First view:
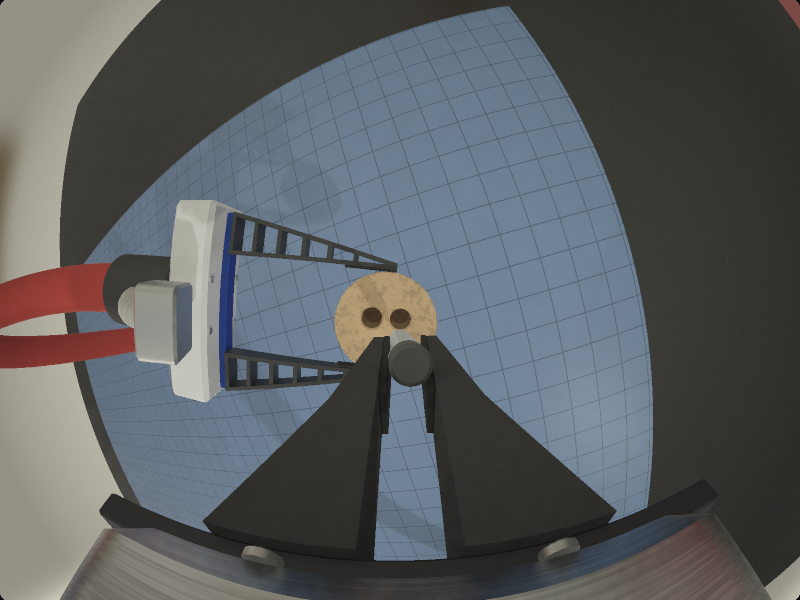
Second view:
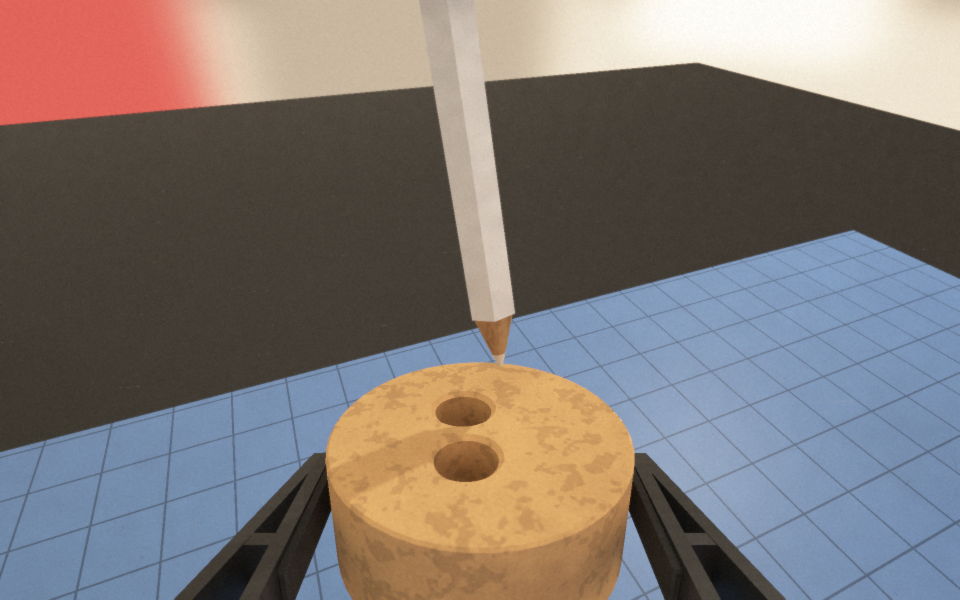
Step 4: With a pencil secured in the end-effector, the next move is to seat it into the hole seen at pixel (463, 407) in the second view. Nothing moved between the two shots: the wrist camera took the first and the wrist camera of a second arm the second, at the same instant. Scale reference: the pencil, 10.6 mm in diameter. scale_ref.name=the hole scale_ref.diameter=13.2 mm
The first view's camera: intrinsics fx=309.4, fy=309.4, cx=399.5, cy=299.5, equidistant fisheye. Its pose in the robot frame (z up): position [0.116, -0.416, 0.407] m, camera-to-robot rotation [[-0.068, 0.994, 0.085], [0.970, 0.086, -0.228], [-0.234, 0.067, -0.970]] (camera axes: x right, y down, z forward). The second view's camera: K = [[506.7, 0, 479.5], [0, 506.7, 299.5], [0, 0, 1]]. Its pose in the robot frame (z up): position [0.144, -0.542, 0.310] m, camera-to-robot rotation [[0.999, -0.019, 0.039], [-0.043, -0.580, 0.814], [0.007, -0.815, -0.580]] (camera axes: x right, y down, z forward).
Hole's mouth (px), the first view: (400, 319)
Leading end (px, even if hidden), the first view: (398, 336)
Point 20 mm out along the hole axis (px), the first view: (401, 324)
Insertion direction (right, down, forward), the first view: [-0.03, -0.09, 1.00]
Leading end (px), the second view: (500, 364)
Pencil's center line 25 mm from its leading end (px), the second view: (484, 259)
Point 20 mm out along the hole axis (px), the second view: (462, 329)
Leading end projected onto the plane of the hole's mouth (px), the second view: (499, 409)
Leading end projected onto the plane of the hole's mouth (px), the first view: (397, 332)

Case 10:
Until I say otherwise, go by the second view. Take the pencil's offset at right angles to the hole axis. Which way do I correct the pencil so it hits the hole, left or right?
left

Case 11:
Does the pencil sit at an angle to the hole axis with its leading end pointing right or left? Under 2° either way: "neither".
Right

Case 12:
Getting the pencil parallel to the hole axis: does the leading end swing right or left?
Left

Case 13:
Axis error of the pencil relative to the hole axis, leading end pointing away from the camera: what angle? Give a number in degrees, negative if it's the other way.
0.7

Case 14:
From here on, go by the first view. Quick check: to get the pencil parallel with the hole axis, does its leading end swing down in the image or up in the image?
Up

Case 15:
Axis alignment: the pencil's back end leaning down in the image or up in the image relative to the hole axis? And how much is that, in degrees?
8.6° up
